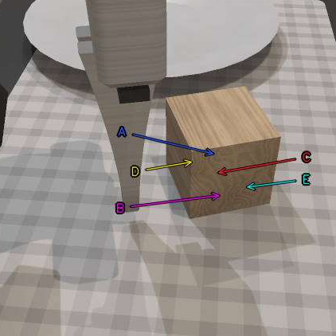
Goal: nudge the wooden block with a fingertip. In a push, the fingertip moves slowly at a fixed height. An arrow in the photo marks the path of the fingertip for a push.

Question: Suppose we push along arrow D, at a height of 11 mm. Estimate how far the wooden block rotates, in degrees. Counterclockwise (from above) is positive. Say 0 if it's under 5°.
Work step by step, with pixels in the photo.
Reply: The push goes from (146, 169) to (191, 162).
In the photo, it goes mostly right.
The center of mass is at (218, 151). Projected to the push's height, it's at (216, 170).
The push's line passes above the center of mass.
Pushing right, above the center of mass, turns it clockwise.
Answer: -12
